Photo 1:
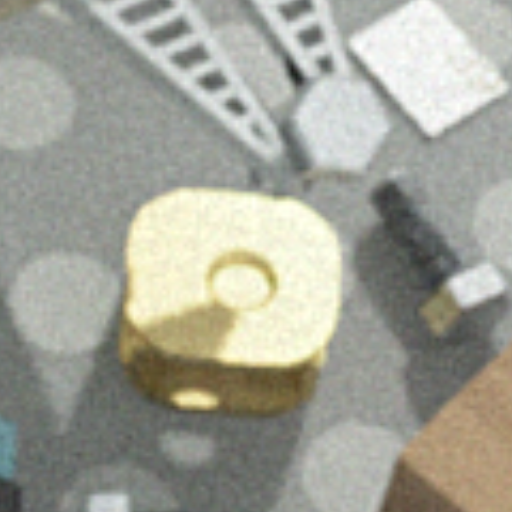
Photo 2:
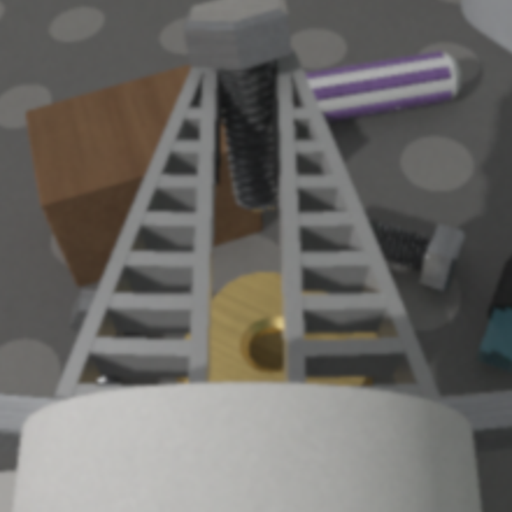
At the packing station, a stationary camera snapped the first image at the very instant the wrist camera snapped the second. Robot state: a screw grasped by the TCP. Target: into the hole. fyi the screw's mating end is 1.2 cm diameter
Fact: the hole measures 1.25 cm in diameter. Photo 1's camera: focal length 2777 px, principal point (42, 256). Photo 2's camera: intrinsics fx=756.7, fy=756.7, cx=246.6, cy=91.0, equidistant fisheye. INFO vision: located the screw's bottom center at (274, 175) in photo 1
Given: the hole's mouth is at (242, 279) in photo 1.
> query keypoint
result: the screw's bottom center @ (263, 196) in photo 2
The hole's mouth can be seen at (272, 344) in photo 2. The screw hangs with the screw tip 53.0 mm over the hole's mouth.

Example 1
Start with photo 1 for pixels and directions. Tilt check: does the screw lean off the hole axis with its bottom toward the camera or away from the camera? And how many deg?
away, 13.5°
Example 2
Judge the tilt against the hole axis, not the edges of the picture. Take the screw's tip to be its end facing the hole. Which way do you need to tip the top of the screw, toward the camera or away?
away
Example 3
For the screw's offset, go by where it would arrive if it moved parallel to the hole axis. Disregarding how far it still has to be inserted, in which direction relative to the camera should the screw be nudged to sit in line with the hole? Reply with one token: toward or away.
away
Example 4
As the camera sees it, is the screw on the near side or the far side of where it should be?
the near side
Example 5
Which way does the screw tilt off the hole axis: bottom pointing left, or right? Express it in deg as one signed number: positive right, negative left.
-15.4
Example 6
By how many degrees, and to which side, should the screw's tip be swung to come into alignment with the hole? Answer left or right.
15.4 degrees, right
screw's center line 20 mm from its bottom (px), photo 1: (306, 149)
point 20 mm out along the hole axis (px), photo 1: (251, 234)
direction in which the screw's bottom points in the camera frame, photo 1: [-0.24, 0.22, 0.94]
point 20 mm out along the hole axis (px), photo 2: (267, 303)
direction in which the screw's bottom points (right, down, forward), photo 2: [0.14, 0.92, 0.37]
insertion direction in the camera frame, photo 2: [0.08, 0.74, 0.67]
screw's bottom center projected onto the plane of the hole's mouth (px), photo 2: (277, 326)
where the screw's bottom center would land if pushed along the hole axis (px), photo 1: (248, 301)
